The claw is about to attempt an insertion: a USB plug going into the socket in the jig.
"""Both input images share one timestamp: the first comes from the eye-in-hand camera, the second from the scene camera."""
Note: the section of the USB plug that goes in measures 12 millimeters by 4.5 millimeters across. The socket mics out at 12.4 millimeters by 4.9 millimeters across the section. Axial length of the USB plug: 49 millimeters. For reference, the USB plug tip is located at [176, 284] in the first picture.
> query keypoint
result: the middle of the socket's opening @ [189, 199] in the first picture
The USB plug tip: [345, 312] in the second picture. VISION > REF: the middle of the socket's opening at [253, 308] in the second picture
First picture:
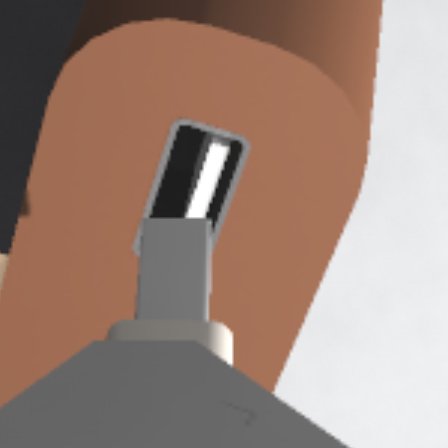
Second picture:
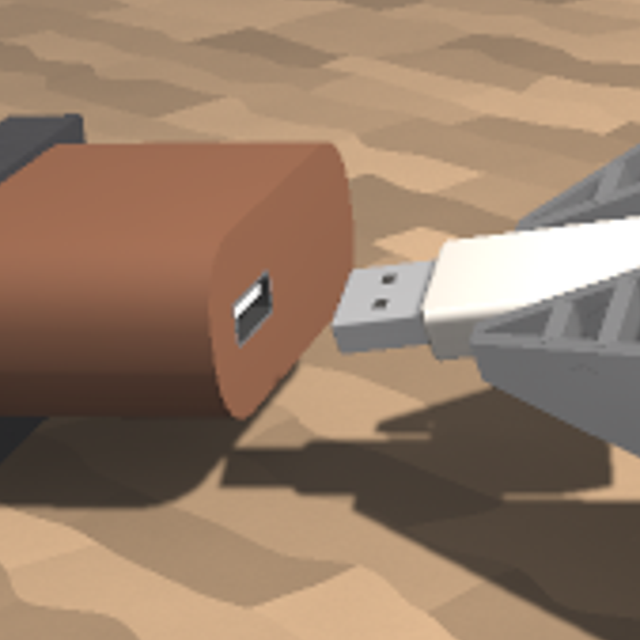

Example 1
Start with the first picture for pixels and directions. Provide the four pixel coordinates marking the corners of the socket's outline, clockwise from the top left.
[179, 122], [245, 142], [199, 270], [137, 251]

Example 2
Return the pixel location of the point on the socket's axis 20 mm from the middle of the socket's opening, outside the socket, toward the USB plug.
[147, 376]

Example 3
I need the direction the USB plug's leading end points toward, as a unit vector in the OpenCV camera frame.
[0.05, -0.69, 0.72]

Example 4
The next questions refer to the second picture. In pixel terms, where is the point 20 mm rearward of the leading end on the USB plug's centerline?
[502, 293]

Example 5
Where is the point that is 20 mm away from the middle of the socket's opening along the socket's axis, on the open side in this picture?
[409, 308]

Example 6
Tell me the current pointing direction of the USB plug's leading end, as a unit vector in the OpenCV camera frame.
[-0.97, 0.11, 0.21]

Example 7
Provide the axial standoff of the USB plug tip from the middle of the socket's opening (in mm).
13 mm

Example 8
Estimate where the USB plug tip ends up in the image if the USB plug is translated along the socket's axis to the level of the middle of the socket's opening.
[247, 311]

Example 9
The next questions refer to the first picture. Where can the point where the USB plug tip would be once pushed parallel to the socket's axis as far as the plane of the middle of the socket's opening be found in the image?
[201, 179]

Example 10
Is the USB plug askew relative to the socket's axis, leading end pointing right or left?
left

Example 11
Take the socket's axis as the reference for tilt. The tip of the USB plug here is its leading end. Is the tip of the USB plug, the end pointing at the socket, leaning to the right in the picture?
No

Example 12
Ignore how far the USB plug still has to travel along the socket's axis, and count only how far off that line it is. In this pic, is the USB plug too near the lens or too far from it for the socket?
Too near

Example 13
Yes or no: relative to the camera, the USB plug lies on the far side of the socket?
No

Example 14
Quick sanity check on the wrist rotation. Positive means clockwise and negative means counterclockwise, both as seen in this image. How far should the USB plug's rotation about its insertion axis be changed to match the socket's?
15°

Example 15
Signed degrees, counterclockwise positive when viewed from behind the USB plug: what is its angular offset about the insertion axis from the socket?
+15

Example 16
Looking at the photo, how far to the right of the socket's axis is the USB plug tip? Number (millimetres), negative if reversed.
0

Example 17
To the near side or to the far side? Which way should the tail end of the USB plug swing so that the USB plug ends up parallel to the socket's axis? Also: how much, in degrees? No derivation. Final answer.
near side, 2°

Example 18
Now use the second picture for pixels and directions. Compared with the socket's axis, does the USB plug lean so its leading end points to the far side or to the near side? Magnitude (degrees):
far side, 1°

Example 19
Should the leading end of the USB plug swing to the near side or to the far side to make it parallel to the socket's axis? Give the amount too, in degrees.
near side, 1°

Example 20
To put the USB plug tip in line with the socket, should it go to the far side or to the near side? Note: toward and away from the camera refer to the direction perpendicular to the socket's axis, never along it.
far side

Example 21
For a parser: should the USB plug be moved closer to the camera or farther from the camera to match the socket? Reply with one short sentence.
It should be moved farther from the camera.

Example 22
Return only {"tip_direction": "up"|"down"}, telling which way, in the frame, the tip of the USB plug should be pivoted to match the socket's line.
{"tip_direction": "up"}
